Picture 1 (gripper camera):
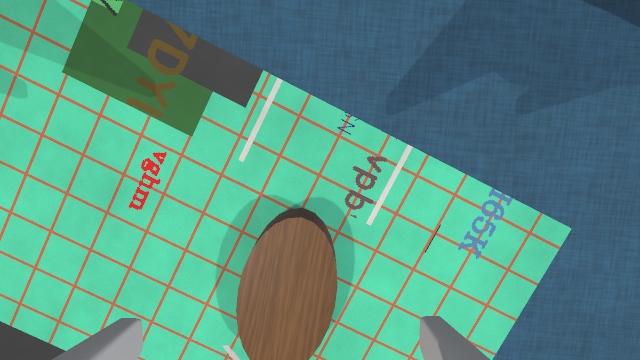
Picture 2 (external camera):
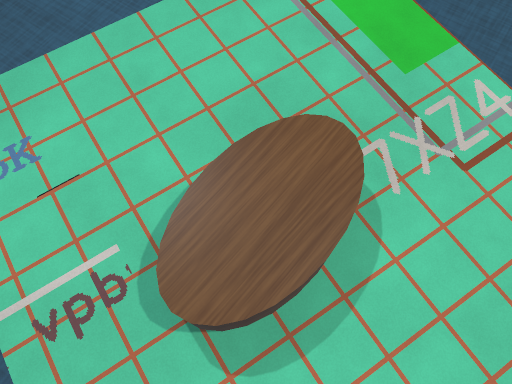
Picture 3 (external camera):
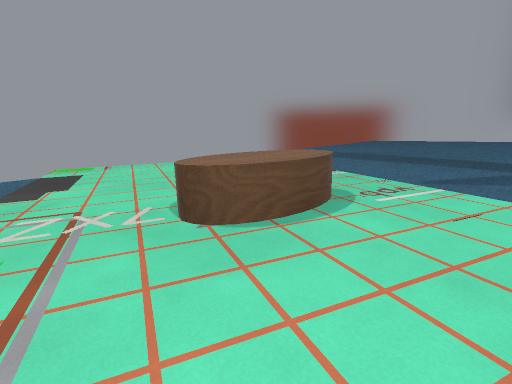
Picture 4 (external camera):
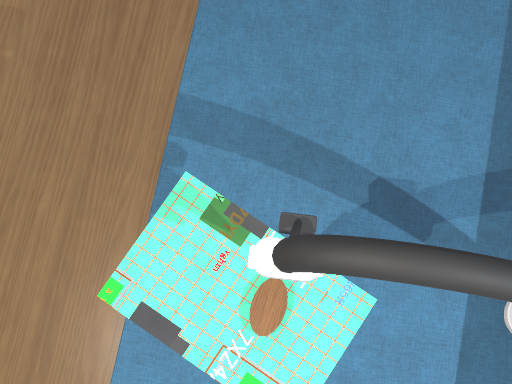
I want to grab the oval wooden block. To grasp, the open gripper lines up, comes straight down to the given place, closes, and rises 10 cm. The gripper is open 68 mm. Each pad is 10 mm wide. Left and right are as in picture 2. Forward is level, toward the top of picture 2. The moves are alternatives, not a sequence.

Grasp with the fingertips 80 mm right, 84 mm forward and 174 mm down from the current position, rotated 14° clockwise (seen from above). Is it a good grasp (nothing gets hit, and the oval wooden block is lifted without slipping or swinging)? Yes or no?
No

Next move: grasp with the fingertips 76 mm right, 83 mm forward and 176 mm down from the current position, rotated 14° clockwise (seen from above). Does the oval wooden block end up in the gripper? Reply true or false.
false

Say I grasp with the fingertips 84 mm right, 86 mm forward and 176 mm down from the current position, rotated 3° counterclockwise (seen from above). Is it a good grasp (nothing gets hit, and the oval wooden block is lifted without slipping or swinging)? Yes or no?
No

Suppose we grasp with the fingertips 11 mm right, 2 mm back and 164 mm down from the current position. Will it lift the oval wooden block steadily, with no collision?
No

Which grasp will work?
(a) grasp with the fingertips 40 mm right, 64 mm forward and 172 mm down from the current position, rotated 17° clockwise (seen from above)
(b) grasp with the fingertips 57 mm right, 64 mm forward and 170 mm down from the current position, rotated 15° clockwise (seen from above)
(b)

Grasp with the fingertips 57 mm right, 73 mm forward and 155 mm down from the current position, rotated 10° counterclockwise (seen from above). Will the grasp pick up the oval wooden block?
No.
